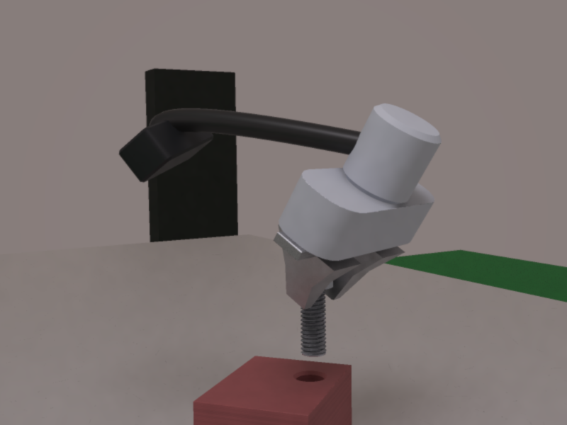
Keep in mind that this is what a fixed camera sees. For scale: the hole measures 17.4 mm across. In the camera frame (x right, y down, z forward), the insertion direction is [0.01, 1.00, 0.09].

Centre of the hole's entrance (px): [310, 376]
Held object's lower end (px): [313, 353]
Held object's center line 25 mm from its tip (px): [313, 313]
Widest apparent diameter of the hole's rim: 28 px
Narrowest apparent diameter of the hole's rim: 9 px
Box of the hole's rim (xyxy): [296, 371, 324, 380]
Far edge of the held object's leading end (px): [313, 350]
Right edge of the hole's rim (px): [324, 376]
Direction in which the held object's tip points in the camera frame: [0.01, 1.00, 0.09]
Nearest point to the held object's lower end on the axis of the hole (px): [309, 352]
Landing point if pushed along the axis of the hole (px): [313, 377]
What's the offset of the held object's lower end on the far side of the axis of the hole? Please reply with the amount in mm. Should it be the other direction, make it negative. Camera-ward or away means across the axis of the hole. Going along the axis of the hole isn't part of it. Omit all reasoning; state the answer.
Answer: -2
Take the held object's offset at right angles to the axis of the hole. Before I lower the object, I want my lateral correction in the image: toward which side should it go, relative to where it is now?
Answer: The left.
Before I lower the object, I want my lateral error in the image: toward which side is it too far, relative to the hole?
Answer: The right.
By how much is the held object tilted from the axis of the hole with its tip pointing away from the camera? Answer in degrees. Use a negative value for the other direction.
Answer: 0
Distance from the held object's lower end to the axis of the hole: 3 mm
